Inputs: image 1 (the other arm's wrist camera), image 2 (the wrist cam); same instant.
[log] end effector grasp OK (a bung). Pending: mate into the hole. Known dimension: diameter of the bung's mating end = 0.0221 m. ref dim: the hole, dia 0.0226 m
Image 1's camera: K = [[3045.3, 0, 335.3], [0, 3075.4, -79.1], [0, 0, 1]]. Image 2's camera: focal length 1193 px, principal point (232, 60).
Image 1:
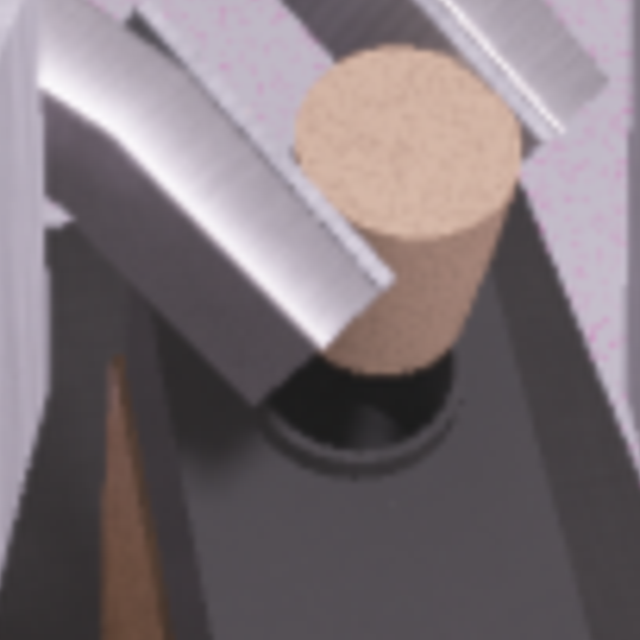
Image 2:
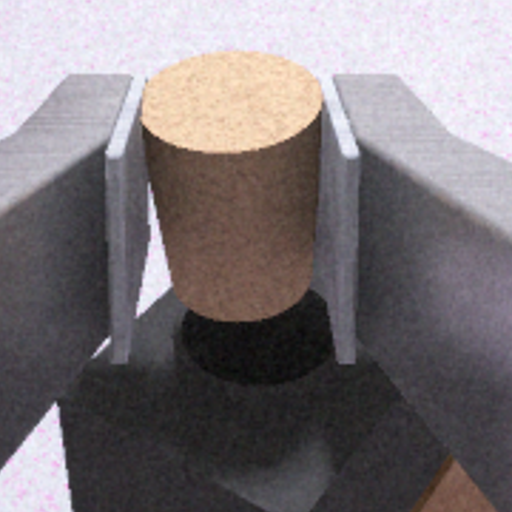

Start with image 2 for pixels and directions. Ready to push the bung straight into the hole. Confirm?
Not yet. Shift the bung 2.4 mm right. Then slide it straight in.
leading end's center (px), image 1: (377, 295)
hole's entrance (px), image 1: (354, 360)
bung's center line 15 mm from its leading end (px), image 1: (392, 217)
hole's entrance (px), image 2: (259, 327)
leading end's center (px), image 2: (241, 271)
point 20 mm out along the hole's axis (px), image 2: (257, 217)
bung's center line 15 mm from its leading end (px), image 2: (235, 185)
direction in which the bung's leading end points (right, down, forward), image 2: [0.05, 0.85, 0.52]
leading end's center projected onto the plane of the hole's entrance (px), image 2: (242, 329)
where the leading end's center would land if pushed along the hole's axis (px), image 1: (367, 345)
